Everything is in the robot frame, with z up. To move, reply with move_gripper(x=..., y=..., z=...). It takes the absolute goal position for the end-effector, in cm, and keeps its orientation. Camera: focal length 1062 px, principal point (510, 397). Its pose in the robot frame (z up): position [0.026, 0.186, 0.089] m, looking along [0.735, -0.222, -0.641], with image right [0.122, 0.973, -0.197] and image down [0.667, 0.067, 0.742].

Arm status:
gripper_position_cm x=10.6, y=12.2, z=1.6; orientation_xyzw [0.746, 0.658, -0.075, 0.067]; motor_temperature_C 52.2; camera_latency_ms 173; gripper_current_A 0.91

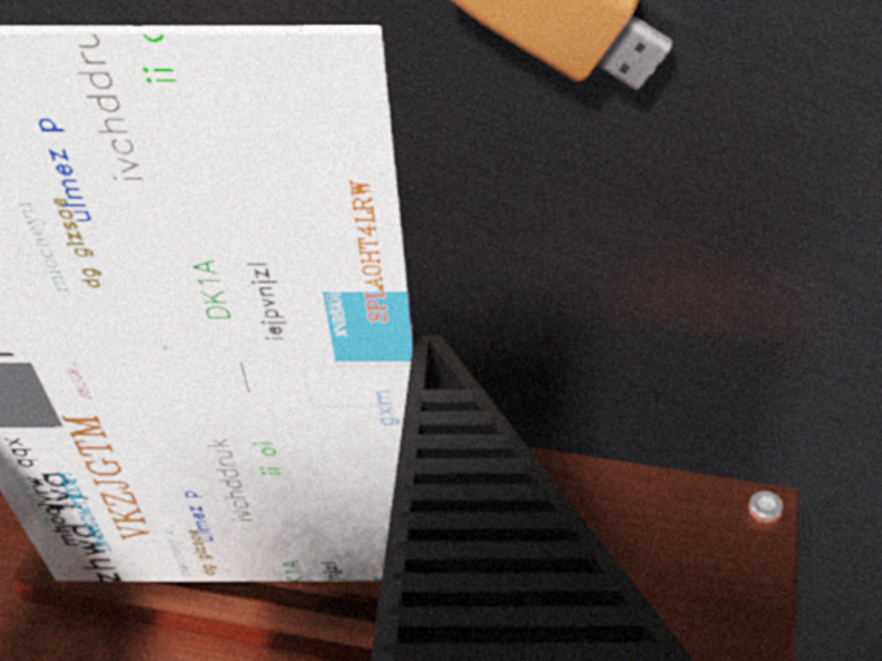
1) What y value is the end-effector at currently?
12.2 cm

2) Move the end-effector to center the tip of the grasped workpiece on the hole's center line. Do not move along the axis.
move_gripper(x=10.6, y=12.0, z=1.6)

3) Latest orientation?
[0.746, 0.658, -0.075, 0.067]
